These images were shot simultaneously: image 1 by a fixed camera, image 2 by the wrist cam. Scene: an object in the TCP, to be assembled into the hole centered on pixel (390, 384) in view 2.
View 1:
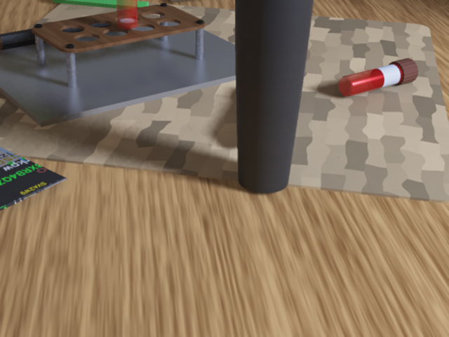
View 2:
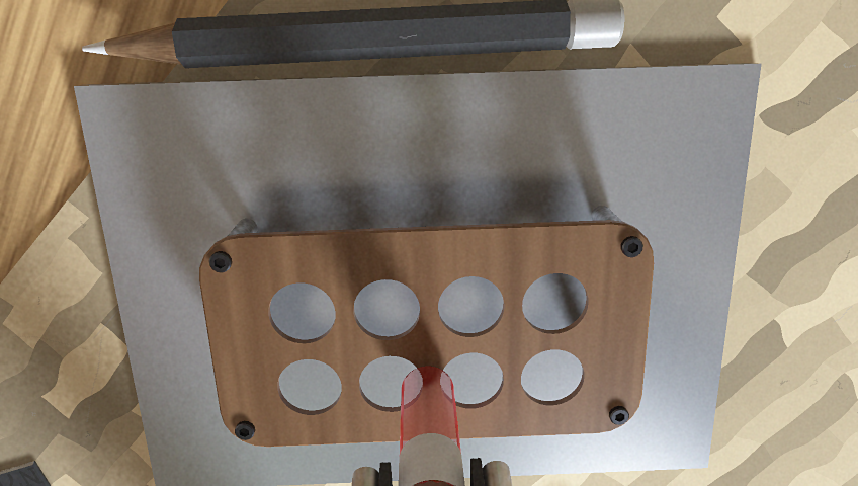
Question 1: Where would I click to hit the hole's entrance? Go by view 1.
[115, 32]

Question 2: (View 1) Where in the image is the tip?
[127, 26]

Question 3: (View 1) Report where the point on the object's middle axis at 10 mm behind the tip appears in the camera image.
[127, 10]

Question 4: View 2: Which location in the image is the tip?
[427, 386]

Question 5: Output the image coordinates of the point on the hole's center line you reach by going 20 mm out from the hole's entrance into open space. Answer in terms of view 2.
[387, 436]

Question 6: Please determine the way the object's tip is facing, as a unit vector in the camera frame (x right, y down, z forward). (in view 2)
[-0.02, -0.33, 0.94]

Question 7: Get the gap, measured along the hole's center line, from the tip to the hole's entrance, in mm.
2.1

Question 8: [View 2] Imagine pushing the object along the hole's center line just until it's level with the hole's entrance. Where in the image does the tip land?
[427, 382]

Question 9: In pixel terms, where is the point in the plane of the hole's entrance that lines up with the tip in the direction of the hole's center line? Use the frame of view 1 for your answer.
[127, 29]

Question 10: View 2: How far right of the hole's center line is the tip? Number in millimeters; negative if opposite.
+8.4

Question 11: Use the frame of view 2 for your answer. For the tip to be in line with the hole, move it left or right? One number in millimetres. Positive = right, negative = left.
-8.4

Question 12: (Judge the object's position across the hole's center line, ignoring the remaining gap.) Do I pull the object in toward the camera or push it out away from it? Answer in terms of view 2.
Push it out away from the camera, 0.7 mm.

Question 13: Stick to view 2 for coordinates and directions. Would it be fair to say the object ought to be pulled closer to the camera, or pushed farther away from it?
pushed

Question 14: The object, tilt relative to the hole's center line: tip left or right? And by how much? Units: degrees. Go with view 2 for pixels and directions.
0°
